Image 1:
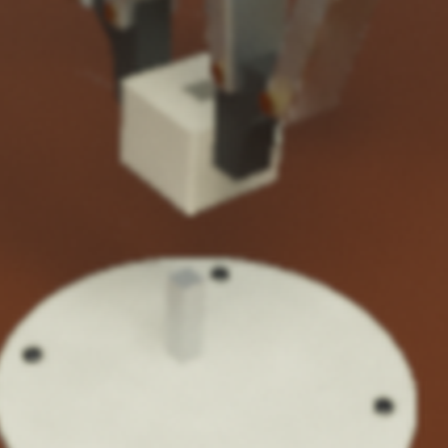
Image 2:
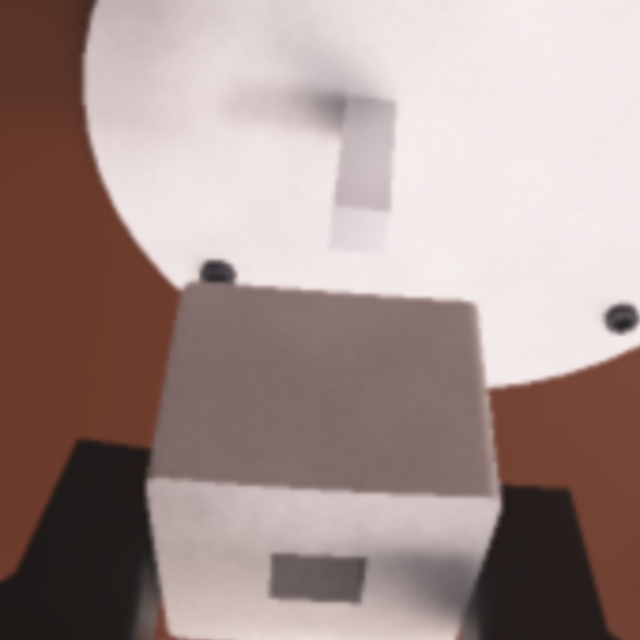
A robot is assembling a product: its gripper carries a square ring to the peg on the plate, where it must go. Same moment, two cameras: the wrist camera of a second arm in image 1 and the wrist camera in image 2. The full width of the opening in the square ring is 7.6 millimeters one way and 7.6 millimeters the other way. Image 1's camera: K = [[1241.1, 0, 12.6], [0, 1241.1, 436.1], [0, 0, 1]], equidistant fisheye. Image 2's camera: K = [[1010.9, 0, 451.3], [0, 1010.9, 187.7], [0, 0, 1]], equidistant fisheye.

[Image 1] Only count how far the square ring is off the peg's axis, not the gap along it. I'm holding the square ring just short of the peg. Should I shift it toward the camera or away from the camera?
I should shift it toward the camera.

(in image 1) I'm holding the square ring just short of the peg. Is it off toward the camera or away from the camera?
It's off away from the camera.
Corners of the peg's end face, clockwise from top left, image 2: (332, 205), (390, 212), (384, 255), (327, 249)
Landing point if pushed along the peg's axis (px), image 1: (194, 268)
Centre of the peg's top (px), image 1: (186, 278)

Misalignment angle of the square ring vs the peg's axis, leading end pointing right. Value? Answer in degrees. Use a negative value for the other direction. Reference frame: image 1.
-2
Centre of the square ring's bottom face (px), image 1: (198, 169)
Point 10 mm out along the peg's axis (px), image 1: (187, 243)
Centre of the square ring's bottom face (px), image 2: (322, 387)

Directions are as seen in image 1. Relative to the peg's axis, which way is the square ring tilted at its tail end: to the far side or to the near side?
Near side

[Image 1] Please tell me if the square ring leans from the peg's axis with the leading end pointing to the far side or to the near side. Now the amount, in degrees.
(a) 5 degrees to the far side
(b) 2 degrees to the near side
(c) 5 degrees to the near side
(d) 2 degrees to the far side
d
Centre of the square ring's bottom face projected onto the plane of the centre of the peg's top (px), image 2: (343, 202)
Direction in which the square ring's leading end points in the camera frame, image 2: [-0.06, -0.62, 0.79]
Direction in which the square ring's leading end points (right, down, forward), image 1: [0.03, 0.69, 0.72]
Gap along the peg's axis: 27.7 mm
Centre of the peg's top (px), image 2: (358, 231)
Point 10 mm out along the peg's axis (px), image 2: (353, 290)

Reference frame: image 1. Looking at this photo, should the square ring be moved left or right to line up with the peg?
It should be moved left.

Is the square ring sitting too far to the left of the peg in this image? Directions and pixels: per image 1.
No
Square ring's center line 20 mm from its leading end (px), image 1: (203, 93)
